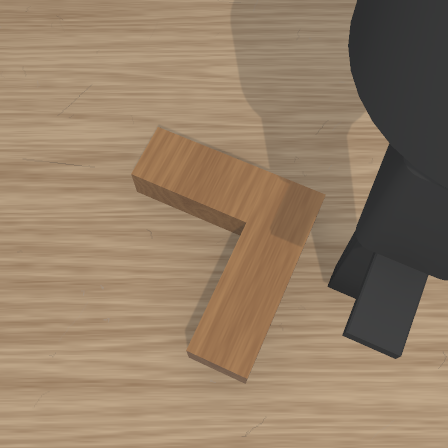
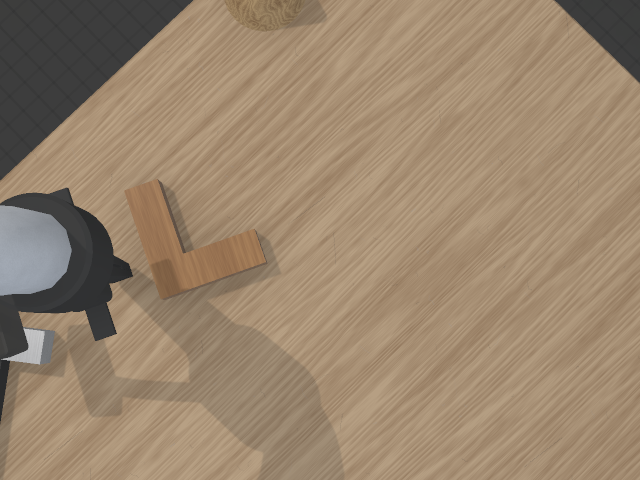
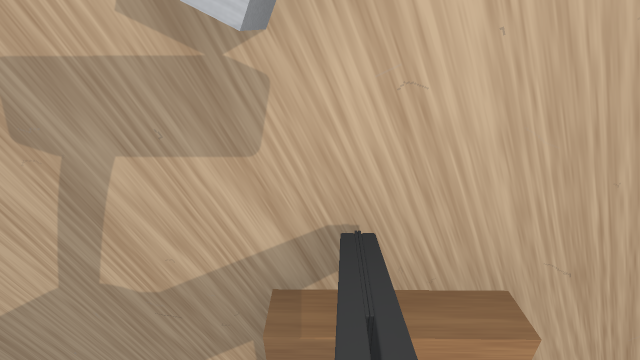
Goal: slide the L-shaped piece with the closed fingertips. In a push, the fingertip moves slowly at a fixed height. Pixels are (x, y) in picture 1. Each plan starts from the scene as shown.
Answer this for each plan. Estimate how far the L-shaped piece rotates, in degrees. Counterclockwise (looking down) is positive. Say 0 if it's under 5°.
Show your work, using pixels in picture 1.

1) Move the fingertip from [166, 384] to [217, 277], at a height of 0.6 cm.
Center of mass: [235, 237]
The line of the push goes through the center of mass.
That leaves almost no lever to turn it.
Answer: 0

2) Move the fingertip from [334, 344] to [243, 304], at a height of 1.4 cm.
Center of mass: [235, 237]
Looking along the push, its line passes 3.0 cm left of the center of mass.
Pushing on the left turns it clockwise.
Answer: -14

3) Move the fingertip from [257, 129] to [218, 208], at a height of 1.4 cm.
Center of mass: [235, 237]
Looking along the push, its line passes 1.3 cm right of the center of mass.
Pushing on the right turns it counterclockwise.
Answer: 6

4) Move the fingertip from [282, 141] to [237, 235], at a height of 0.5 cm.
Center of mass: [235, 237]
The line of the push goes through the center of mass.
That leaves almost no lever to turn it.
Answer: 0

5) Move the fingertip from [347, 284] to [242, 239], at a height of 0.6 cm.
Center of mass: [235, 237]
Looking along the push, its line passes 0.2 cm right of the center of mass.
That leaves almost no lever to turn it.
Answer: 0
